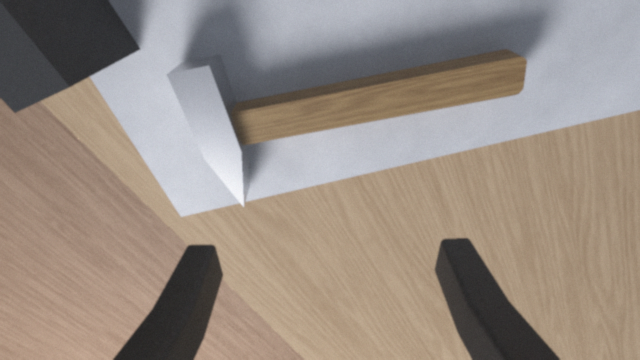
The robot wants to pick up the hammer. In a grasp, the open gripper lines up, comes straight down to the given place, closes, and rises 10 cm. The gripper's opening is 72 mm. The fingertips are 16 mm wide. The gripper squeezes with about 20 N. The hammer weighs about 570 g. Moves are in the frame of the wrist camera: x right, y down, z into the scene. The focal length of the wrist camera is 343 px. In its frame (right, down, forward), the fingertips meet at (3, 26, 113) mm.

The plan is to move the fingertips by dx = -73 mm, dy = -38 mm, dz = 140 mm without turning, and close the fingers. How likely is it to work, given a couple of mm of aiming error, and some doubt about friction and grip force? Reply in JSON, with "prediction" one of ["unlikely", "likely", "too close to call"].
{"prediction": "too close to call"}

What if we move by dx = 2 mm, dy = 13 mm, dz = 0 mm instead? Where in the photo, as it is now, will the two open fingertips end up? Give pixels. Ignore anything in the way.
(226, 301) and (444, 297)

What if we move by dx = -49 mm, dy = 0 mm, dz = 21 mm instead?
(110, 249) and (293, 244)
